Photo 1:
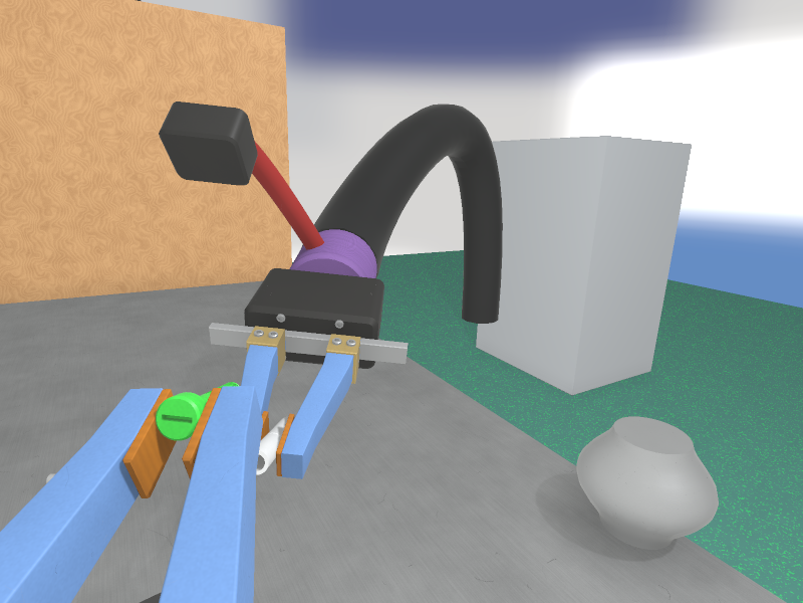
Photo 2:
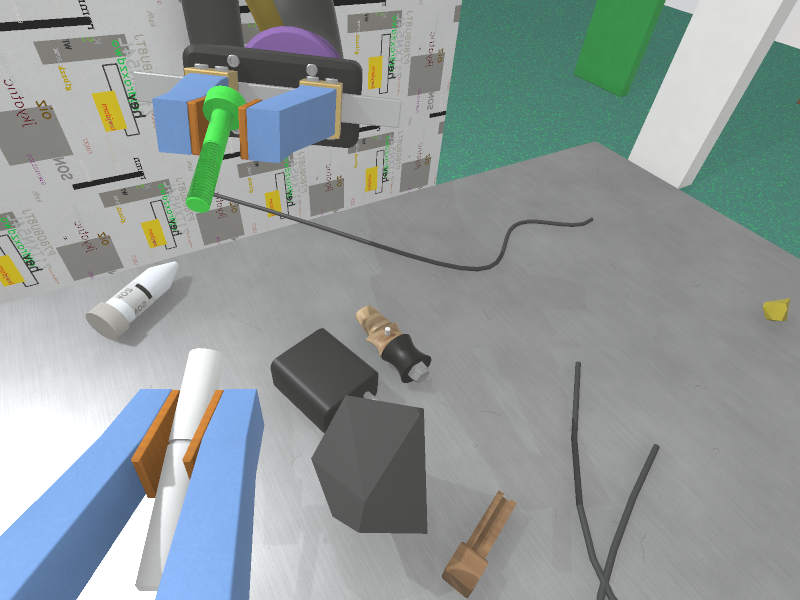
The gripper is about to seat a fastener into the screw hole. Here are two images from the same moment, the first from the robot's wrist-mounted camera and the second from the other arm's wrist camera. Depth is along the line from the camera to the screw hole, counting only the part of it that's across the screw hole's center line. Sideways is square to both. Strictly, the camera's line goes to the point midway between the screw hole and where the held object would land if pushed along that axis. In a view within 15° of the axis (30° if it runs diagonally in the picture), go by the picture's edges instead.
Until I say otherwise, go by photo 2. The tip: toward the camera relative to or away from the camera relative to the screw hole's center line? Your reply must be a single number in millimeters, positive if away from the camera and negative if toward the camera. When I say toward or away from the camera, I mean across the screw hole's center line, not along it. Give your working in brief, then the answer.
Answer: Photo 2: tip at (197, 205), screw hole at (207, 355)
Photo 1: tip at (232, 390), screw hole at (256, 462)
Let g be the gap along the axis, d the offset away from photo 2's camera, and s the offset to the right in photo 2
s ≈ -10.9 mm
In photo 2 it looks 36.8 mm out along the axis: 0.93 g - 0.36 d - 0.01 s = 36.8
In photo 1 it looks -22.1 mm across the axis (right is positive): 0.87 d - 0.49 s = -22.1
Solving: g = 27.2 mm, d = -31.5 mm
Answer: -31.5
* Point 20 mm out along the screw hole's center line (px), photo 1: (240, 481)
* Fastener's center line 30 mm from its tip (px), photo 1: (193, 410)
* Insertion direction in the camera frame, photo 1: [-0.02, 0.01, 1.00]
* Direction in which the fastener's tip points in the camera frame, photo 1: [0.00, 0.01, 1.00]
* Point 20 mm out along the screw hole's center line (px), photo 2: (220, 294)
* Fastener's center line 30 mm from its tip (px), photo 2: (220, 124)
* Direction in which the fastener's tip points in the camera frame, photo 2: [-0.01, 0.87, -0.49]
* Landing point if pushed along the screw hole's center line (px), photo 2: (172, 299)
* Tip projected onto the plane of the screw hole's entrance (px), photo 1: (255, 378)
